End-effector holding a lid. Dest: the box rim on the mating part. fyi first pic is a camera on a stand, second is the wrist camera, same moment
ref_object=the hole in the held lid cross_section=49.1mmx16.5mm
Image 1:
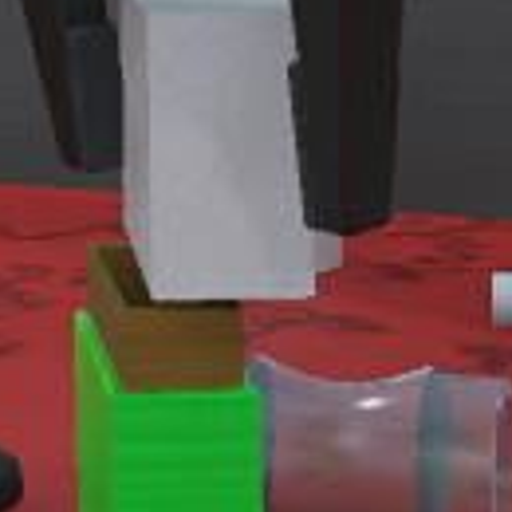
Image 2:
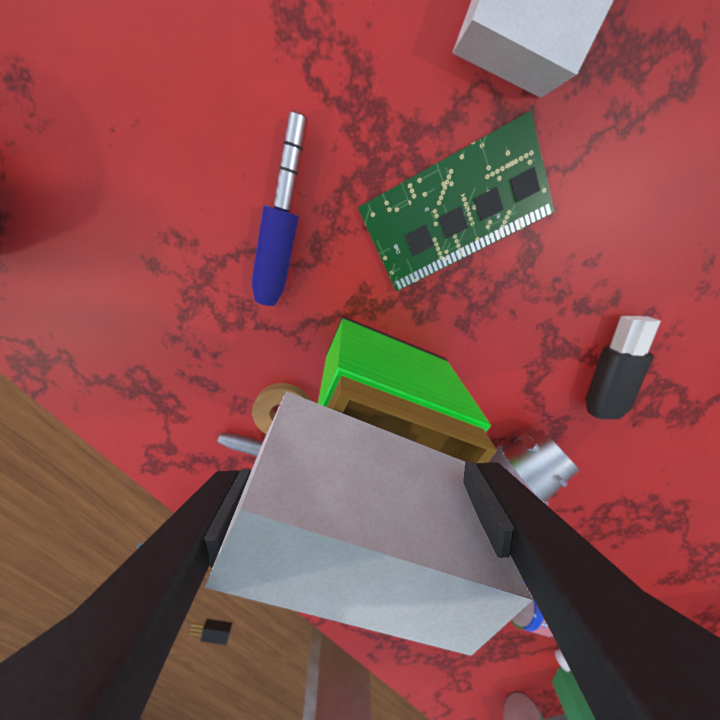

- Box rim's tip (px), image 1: (159,273)
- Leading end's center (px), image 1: (211,259)
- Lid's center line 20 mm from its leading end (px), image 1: (208,103)
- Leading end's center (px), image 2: (365,455)
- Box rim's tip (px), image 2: (410,443)
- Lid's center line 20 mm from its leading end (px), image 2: (369,520)
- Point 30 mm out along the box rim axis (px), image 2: (436,545)
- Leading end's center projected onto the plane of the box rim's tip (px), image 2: (365,445)
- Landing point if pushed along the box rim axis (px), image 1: (211,288)
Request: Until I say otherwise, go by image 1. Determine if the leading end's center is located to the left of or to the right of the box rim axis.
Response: Right
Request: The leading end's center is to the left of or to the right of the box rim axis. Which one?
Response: Right
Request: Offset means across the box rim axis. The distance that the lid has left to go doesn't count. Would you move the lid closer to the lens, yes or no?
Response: No
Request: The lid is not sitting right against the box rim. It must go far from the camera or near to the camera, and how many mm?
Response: Far from the camera, by 10.4 mm.
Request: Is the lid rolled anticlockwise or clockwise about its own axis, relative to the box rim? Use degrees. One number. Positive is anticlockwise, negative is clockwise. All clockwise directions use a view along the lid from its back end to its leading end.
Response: -2
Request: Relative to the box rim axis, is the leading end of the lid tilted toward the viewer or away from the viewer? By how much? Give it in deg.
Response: 0°
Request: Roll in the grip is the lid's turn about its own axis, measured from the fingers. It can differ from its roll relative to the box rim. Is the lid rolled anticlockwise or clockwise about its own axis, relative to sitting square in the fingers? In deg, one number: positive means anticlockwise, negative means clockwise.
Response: -27
